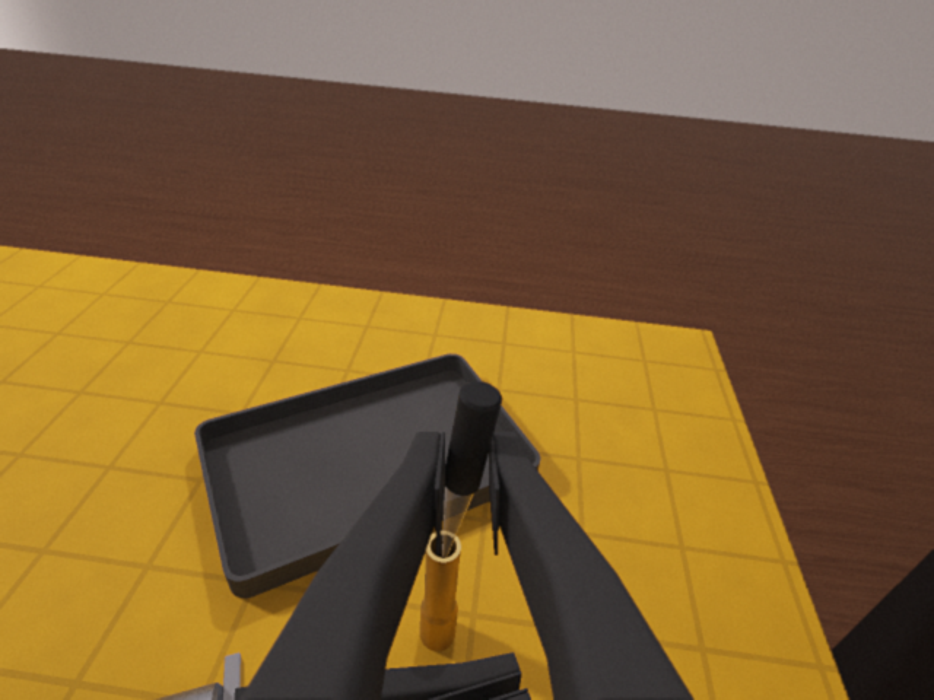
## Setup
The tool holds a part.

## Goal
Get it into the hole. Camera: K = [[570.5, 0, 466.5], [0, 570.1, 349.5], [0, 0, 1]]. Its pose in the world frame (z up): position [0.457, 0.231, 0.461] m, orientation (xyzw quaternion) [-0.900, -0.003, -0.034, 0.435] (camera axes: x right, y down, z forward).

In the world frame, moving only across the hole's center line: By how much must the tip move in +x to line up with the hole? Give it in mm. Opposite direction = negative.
-0.1

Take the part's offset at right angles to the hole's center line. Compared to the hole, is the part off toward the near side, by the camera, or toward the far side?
Toward the near side, 10.8 mm.

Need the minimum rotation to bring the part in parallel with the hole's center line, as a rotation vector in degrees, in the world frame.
[0, -5, 0]

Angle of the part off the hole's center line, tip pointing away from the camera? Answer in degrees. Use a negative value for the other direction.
0

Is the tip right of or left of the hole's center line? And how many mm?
Right, 0.7 mm

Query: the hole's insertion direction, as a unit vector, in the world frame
[0.00, 0.00, -1.00]

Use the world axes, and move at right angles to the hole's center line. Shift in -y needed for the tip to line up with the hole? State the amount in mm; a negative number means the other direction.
-10.8
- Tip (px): (444, 555)
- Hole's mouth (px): (443, 546)
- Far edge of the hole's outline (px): (444, 534)
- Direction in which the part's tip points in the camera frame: [-0.15, 0.77, 0.62]
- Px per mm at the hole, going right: 2.6
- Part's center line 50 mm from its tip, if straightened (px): (451, 464)
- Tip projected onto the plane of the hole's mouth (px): (443, 572)
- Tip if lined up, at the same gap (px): (444, 529)
